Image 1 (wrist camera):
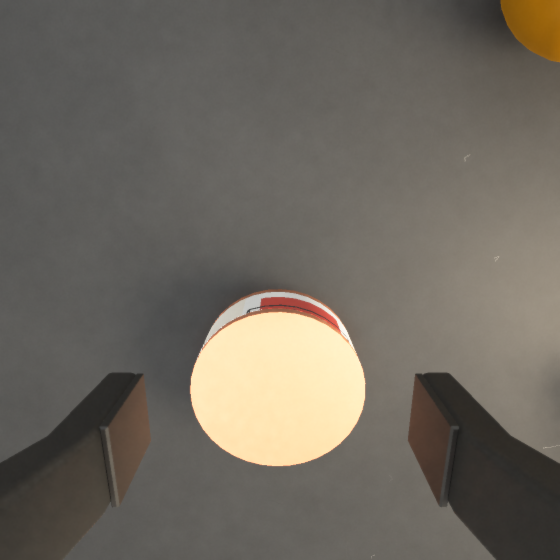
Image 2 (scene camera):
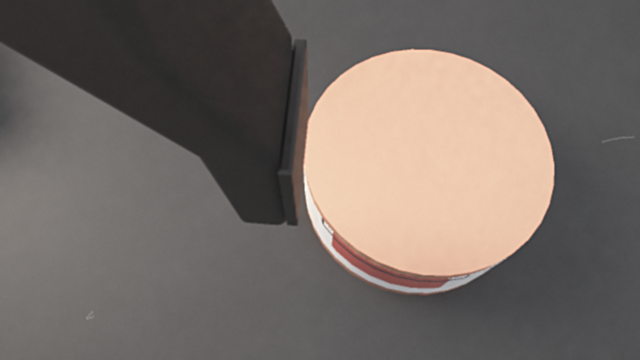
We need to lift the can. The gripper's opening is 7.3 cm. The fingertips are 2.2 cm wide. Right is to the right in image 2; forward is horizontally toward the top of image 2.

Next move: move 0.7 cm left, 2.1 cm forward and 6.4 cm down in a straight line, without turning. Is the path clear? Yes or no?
Yes
